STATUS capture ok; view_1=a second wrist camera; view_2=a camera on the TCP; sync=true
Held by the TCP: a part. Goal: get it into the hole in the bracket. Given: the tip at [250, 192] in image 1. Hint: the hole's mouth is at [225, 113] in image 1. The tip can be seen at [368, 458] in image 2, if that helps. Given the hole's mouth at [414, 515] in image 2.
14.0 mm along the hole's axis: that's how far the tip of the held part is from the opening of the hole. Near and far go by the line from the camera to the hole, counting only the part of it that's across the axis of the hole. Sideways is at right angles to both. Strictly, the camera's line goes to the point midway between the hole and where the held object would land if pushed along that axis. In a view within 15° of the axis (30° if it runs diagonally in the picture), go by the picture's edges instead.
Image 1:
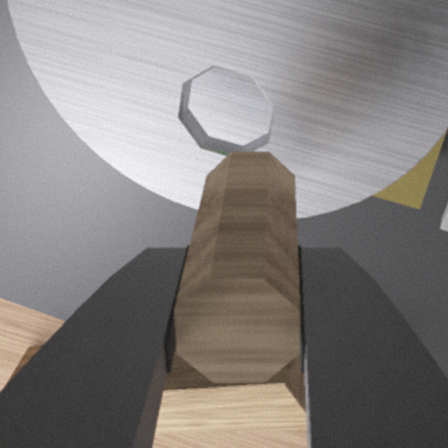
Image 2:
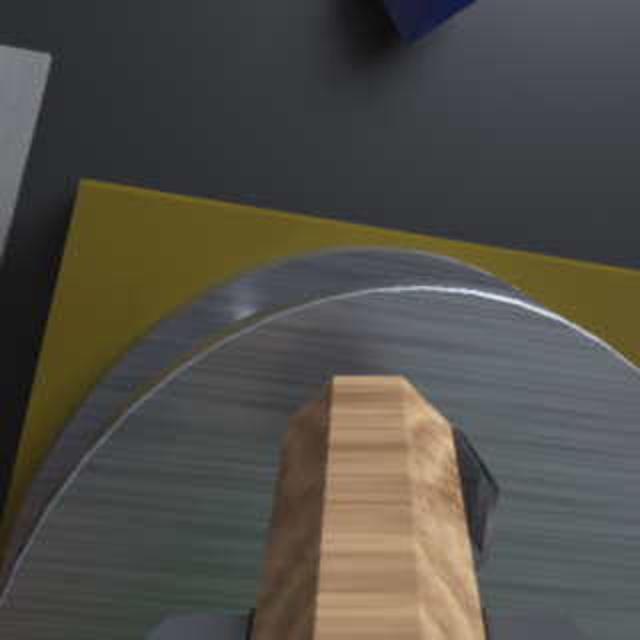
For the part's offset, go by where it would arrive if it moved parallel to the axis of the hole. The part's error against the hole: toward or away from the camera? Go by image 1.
Away
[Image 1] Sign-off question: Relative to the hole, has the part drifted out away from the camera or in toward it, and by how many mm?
Out away from the camera, 7.6 mm
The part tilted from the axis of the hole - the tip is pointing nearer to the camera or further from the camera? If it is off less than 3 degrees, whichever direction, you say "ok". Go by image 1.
further
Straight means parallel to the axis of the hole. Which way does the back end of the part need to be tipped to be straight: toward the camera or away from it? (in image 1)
The back end needs to be tipped away from the camera.
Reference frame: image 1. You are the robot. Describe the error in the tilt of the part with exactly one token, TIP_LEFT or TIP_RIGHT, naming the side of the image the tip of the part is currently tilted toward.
TIP_LEFT
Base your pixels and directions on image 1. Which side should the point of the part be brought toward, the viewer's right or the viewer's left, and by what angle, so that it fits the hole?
The viewer's right, 8°
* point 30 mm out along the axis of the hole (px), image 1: [187, 172]
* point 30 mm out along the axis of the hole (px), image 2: [482, 626]
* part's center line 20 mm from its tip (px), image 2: [368, 552]
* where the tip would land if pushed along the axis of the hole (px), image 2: [346, 421]
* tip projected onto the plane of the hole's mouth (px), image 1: [264, 164]
